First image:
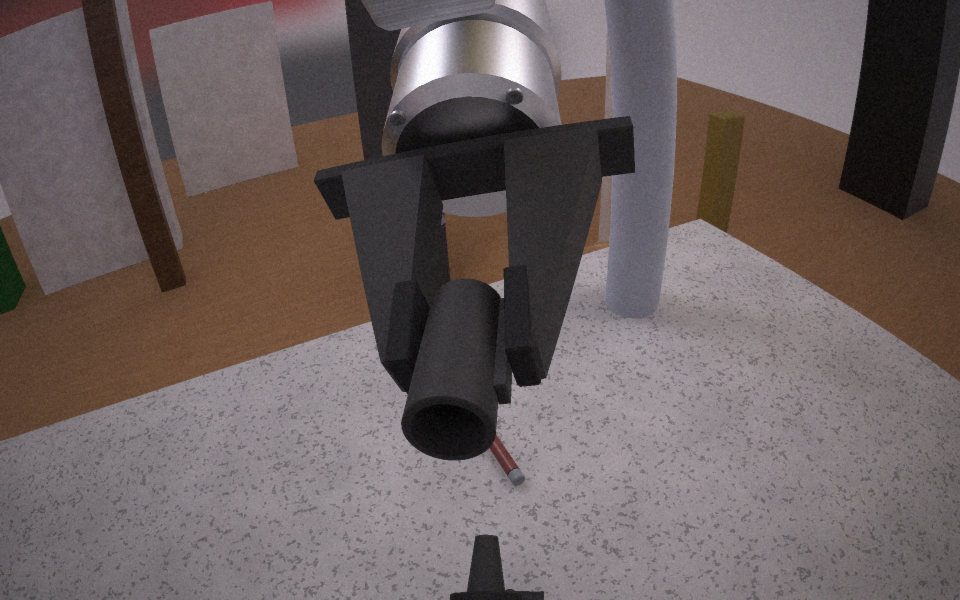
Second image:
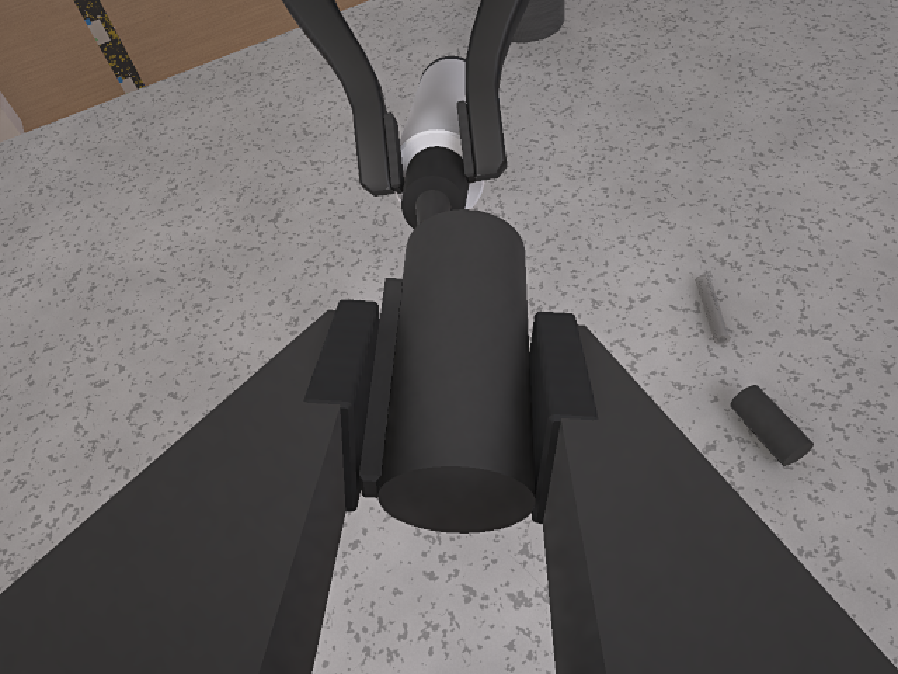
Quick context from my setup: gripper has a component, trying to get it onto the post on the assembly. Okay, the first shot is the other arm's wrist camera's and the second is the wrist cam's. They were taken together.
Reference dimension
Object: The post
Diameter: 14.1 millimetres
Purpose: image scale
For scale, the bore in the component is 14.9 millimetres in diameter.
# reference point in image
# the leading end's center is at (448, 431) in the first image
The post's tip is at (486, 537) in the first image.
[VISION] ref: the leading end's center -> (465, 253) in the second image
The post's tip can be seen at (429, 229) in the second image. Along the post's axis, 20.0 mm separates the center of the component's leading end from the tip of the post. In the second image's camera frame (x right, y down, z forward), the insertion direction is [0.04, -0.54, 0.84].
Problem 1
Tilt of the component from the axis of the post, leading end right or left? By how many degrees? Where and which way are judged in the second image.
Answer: 2° left
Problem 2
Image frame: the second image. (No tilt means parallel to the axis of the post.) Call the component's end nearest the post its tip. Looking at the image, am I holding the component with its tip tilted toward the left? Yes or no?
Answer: Yes
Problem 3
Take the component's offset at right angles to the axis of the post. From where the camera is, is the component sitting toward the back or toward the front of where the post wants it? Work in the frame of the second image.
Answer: front
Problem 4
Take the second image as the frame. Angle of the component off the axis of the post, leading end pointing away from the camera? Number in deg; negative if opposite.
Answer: -19
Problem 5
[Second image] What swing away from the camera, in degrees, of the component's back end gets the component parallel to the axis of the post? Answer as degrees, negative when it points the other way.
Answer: -19
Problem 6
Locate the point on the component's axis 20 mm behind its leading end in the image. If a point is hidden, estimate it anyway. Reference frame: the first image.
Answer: (458, 364)
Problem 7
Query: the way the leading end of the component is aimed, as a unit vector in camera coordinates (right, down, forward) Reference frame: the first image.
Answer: [-0.07, 0.56, -0.83]
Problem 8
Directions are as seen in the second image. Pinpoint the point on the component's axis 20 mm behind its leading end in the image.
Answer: (461, 357)
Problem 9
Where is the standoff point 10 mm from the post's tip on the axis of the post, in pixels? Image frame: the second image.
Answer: (425, 253)
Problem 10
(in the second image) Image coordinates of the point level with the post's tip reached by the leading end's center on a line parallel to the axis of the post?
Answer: (467, 205)
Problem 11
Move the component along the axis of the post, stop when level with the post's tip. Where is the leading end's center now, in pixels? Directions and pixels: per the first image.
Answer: (443, 532)
